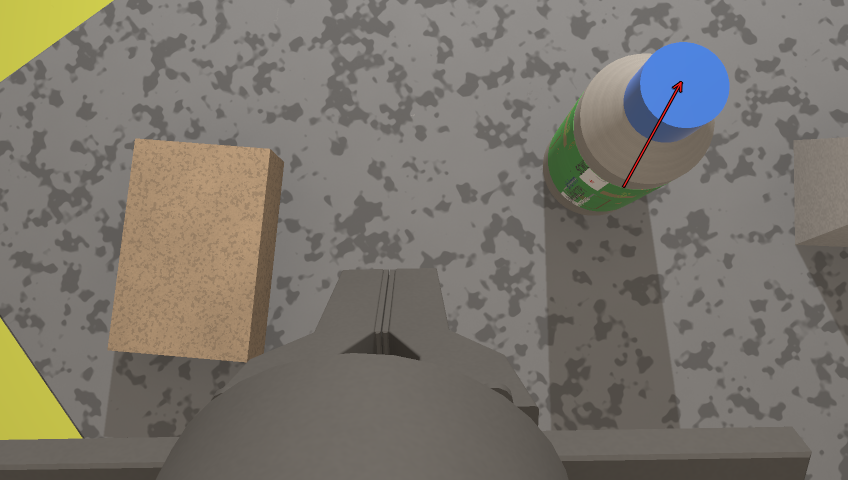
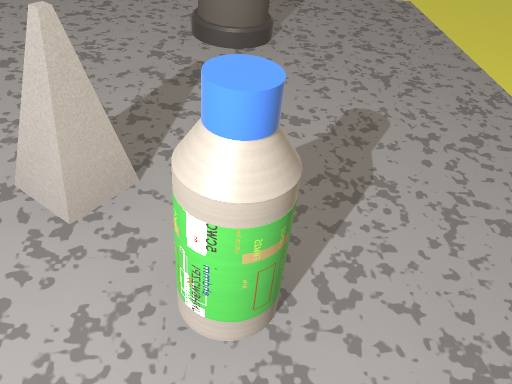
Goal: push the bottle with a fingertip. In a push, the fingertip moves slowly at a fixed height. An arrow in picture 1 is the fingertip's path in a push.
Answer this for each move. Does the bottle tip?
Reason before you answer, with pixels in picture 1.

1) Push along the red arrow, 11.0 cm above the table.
Center of mass: [621, 140]
Path: [623, 186] to [680, 82]
The push is 11.0 cm up, and the edge of the base is 2.5 cm past the center of mass.
Tipping takes table friction over about 0.2, and most tables have more.
Answer: Yes
